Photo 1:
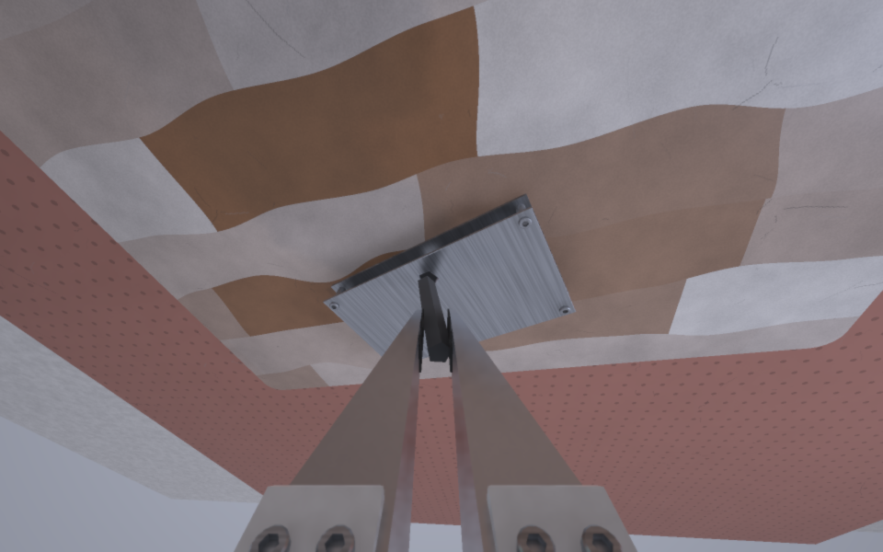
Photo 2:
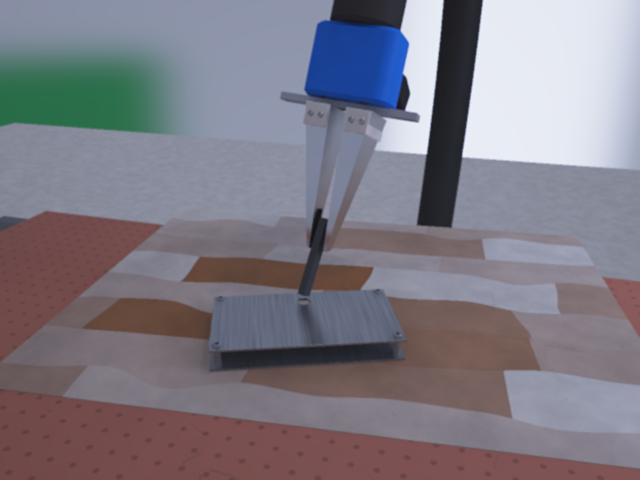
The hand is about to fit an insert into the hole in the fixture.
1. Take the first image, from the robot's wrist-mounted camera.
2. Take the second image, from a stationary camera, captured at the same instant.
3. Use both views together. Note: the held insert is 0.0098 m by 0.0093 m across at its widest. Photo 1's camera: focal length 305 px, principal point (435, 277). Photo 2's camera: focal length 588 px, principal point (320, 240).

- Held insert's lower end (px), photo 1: (425, 284)
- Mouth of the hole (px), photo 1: (428, 279)
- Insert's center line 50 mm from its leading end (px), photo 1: (435, 334)
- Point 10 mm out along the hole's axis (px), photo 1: (426, 290)
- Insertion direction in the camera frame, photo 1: [0.07, -0.63, 0.77]
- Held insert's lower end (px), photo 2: (303, 294)
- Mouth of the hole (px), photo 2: (303, 301)
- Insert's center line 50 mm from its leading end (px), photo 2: (321, 234)
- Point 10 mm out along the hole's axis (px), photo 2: (303, 290)
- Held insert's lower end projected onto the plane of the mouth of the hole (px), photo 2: (303, 300)
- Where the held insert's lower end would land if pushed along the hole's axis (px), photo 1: (426, 277)
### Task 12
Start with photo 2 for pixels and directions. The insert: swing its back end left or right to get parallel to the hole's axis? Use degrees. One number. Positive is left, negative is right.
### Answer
16
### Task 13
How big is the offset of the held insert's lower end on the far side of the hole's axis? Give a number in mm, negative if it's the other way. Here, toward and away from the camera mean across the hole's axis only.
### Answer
1.5
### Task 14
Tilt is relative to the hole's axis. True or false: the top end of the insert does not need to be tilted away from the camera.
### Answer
True
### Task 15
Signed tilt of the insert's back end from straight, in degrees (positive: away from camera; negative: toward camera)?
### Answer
+10°
